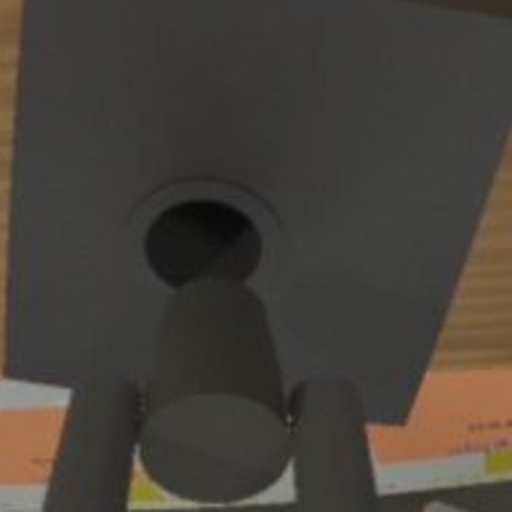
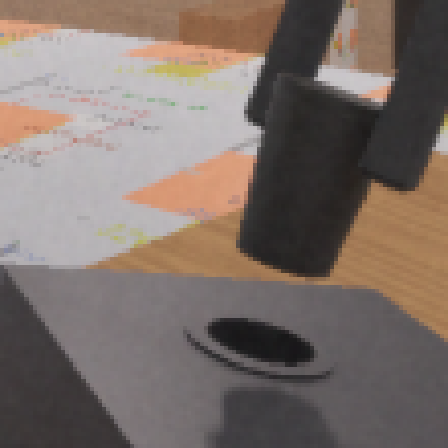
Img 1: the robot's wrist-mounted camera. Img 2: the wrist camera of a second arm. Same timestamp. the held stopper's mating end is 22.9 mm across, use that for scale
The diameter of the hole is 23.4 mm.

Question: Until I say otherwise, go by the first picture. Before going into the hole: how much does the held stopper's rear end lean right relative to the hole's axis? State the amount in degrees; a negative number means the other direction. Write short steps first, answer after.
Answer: Tip at [214, 320]
30 mm back along its center line: [214, 431]
If it were straight, that would be at [211, 440]
The difference has a component of 2.2 px right
At about 6.25 px/mm, that's 2.2 / 6.25 = 0.4 mm
Its rear end leans asin(0.4 / 30) = 1° that way, so its tip points left
So: 1
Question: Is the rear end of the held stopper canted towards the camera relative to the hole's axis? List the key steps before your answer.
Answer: If it were straight, the held stopper would be seen about 40° from end-on
It's seen about 36° from end-on
Its rear end leans 40 - 36 = 4° towards the camera, so its tip points away from the camera
So: yes
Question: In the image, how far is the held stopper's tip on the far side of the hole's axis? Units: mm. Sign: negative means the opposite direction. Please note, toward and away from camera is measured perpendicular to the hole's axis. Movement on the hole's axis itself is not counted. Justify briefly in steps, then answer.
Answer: The first picture: tip at [214, 320], hole at [203, 248]
The second picture: tip at [283, 259], hole at [261, 340]
Let g be the gap along the axis, d the offset away from the first picture's camera, and s the offset to the right in the first picture
s ≈ 2.7 mm
In the first picture it looks 13.2 mm out along the axis: 0.59 g + 0.81 d - 0.01 s = 13.2
In the second picture it looks 16.5 mm out along the axis: 0.94 g - 0.23 d - 0.26 s = 16.5
Solving: g = 18.9 mm, d = 2.5 mm
So: 2.5
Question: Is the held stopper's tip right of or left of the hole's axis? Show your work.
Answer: Tip at [214, 320], hole at [203, 248]
Gap along the axis ≈ 19.0 mm
Pushed straight in, it lands at [216, 259]
Its miss has a component of 13.8 px right
Scale that way ≈ 5.03 px/mm
Offset = 13.8 / 5.03 = 2.7 mm
So: right
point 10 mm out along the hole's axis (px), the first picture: [201, 279]
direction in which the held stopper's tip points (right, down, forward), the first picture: [-0.03, -0.41, 0.91]
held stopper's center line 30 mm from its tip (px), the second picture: [331, 115]
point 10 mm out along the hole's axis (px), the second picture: [273, 296]
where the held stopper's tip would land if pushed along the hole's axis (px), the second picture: [259, 346]
